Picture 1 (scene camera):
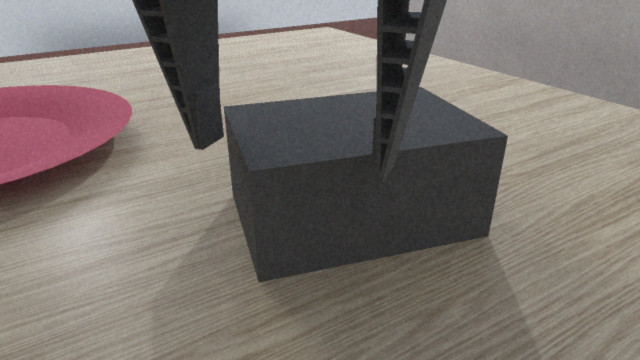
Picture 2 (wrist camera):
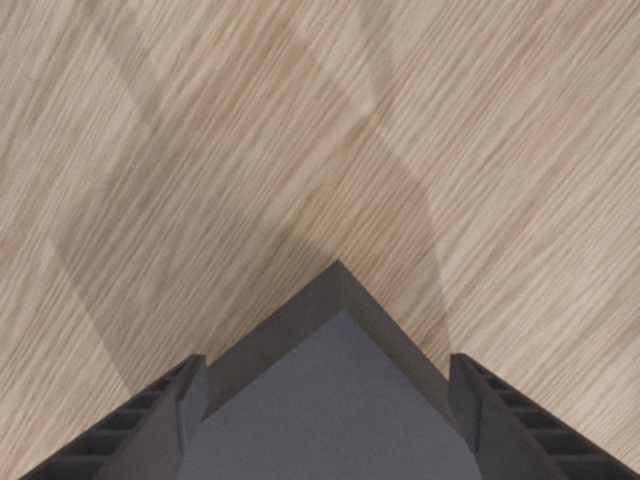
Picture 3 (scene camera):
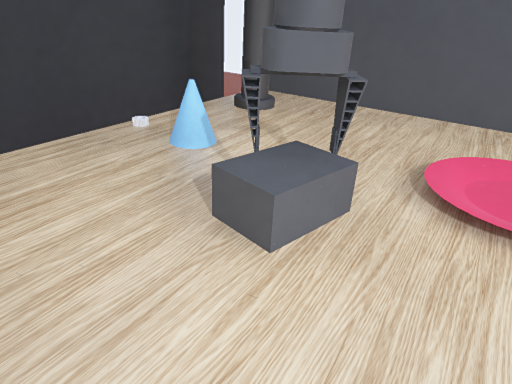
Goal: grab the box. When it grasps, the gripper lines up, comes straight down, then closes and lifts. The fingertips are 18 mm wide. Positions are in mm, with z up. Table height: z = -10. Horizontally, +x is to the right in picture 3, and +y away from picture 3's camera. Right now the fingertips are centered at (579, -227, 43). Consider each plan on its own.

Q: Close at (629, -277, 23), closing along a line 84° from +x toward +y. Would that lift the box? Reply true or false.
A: false

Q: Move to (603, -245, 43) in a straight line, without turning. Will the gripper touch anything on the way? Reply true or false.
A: true
